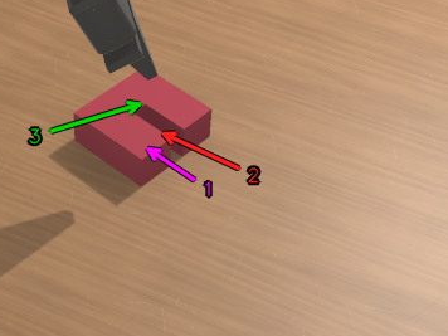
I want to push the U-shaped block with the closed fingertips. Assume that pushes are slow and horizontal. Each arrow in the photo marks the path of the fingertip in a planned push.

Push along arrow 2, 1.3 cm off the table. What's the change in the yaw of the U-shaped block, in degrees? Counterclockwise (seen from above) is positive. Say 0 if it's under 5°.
0
